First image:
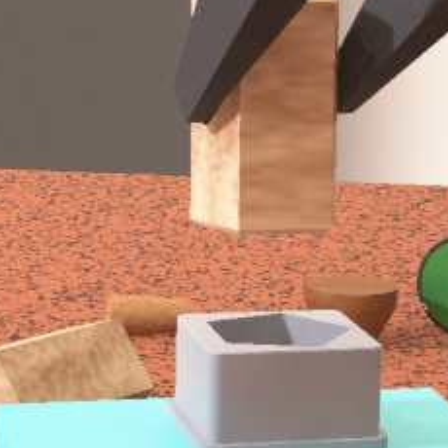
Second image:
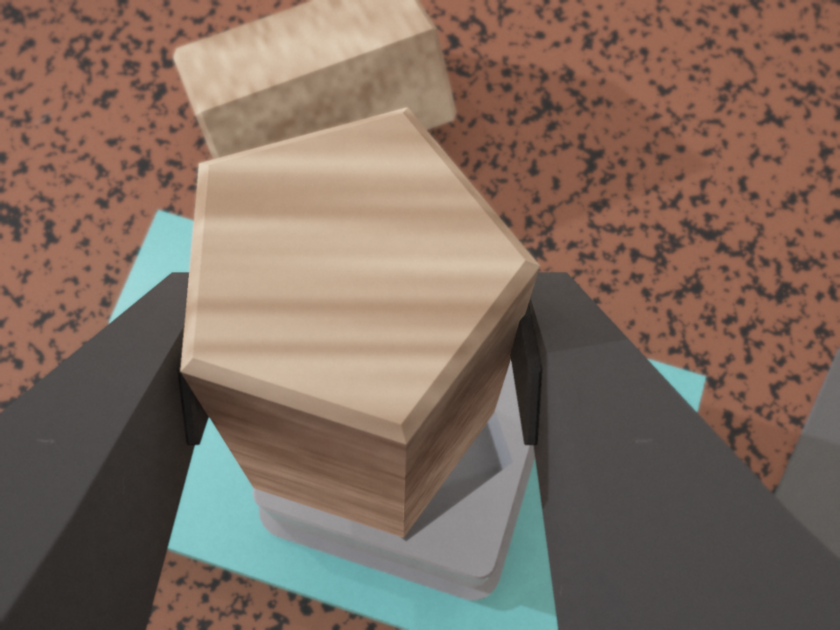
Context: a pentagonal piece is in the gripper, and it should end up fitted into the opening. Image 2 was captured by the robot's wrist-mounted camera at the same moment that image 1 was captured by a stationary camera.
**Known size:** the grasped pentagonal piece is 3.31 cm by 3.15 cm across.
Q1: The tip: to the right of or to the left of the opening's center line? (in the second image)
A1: Left

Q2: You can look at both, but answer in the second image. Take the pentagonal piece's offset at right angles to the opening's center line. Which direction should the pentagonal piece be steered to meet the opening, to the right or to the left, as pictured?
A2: It should be steered to the right.

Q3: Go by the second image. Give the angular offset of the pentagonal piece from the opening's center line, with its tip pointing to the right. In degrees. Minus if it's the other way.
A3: -1

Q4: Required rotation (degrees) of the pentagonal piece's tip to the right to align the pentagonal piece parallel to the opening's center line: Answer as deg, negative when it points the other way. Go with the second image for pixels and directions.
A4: 1

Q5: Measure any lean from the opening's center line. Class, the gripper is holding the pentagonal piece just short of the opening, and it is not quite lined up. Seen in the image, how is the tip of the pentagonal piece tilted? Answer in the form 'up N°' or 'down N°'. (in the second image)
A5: down 3°

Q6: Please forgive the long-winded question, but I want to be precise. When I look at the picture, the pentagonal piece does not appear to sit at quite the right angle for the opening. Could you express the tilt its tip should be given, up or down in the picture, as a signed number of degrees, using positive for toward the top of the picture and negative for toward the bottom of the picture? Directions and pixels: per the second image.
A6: +3°

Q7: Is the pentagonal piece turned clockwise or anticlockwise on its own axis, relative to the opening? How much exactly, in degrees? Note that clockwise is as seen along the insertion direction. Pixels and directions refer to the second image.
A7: Anticlockwise, 18°

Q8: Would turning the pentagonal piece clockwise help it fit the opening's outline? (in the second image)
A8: Yes.

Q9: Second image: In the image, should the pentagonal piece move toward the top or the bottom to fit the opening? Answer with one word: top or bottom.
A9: top

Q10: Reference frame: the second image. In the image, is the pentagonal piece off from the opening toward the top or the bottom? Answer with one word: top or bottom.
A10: bottom

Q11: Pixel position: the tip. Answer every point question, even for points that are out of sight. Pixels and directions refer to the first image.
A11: (268, 226)

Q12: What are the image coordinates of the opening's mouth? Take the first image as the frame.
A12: (277, 330)

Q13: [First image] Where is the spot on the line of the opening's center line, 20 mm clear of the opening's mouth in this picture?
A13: (280, 243)

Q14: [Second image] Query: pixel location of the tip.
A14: (364, 414)

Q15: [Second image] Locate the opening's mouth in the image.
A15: (406, 427)

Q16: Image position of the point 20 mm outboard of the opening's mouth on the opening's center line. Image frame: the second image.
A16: (404, 398)

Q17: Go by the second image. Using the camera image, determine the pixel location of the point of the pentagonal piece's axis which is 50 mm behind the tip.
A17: (346, 261)

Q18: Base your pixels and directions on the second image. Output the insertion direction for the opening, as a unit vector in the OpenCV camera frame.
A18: [0.00, 0.31, 0.95]

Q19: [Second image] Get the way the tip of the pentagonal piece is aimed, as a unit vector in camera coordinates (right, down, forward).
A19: [-0.02, 0.36, 0.93]

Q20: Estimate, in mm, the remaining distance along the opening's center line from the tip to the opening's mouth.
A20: 24.8 mm

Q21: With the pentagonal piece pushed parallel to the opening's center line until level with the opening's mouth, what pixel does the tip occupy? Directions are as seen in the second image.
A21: (372, 449)

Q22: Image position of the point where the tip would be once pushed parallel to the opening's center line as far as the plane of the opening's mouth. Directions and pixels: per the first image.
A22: (265, 335)
